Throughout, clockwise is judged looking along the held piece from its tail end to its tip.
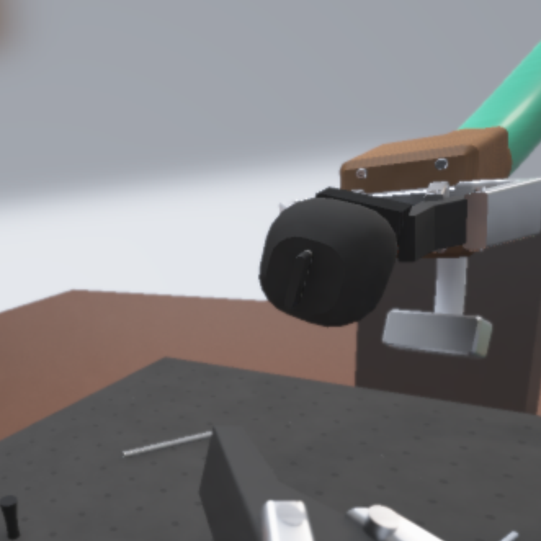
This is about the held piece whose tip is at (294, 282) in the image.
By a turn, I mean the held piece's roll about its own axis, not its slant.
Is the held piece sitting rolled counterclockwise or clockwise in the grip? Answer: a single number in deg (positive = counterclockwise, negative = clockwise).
19

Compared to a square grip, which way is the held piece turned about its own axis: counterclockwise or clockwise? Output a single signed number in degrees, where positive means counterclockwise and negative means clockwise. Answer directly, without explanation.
19
